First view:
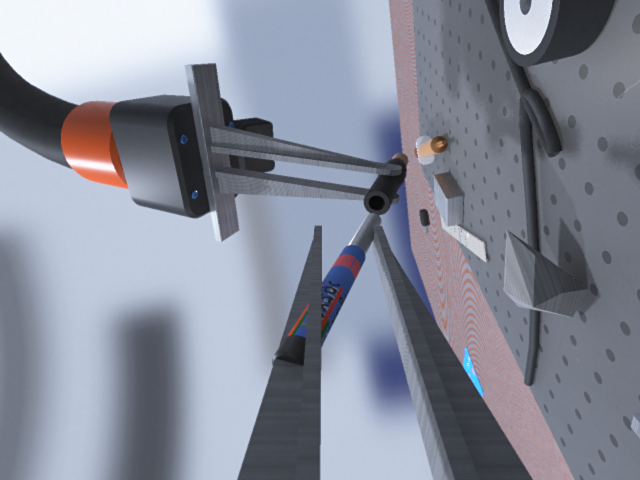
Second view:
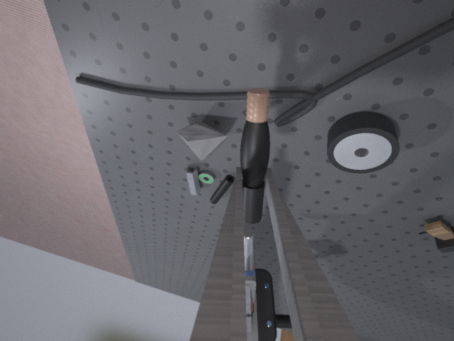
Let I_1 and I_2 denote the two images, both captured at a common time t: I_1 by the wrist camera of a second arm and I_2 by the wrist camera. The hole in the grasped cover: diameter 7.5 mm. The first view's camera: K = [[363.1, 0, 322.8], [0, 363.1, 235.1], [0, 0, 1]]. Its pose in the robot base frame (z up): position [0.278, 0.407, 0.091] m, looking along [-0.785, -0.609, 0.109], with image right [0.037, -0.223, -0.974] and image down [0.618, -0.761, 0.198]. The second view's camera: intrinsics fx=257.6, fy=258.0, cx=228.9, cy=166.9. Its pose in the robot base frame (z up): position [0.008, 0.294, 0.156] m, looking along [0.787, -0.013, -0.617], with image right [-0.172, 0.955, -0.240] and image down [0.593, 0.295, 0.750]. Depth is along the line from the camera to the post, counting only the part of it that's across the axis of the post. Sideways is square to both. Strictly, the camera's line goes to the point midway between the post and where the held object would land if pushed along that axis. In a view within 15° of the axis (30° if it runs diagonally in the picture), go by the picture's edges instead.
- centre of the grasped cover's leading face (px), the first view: (376, 203)
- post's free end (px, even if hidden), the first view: (373, 220)
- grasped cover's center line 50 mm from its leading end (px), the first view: (394, 170)
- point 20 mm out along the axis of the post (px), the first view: (382, 204)
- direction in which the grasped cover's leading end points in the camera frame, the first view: [-0.33, 0.44, -0.83]
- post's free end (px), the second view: (248, 233)
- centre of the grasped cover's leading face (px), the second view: (251, 216)
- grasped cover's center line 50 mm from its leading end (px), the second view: (255, 137)
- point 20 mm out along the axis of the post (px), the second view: (247, 209)
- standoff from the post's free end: 16 mm
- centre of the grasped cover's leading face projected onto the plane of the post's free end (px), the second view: (251, 236)
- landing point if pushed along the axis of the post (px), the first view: (368, 215)

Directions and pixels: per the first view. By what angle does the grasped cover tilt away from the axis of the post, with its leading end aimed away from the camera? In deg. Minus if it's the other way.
2

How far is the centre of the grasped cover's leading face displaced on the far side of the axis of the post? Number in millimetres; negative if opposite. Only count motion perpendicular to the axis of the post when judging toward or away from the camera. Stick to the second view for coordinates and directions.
-2

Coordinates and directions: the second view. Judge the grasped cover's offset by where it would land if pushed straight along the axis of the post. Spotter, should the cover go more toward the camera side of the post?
No
